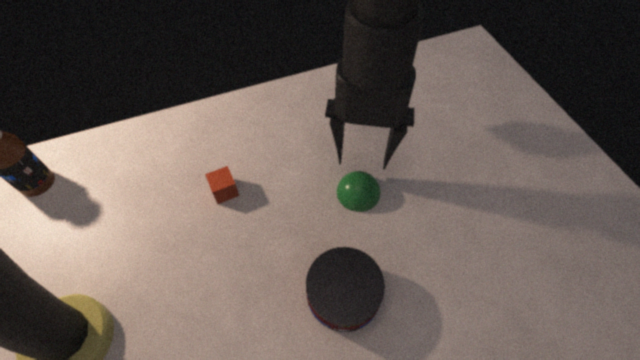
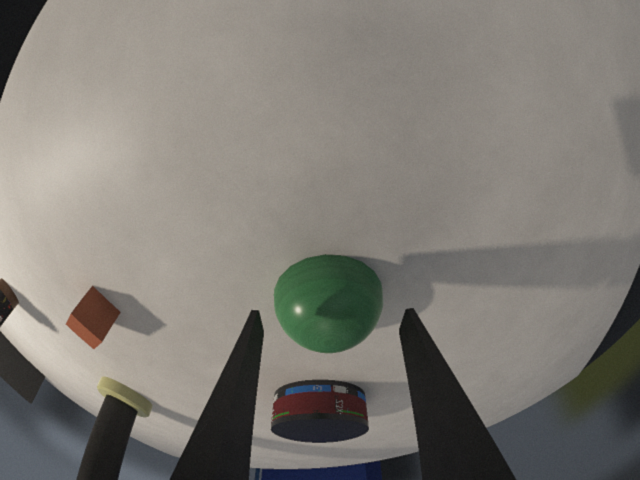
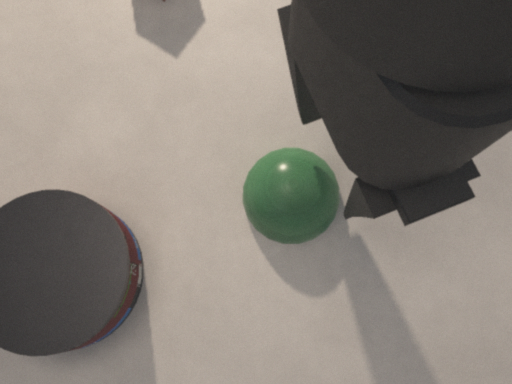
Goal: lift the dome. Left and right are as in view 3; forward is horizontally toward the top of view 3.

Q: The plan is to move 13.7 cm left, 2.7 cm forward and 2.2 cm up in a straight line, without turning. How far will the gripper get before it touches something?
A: All the way
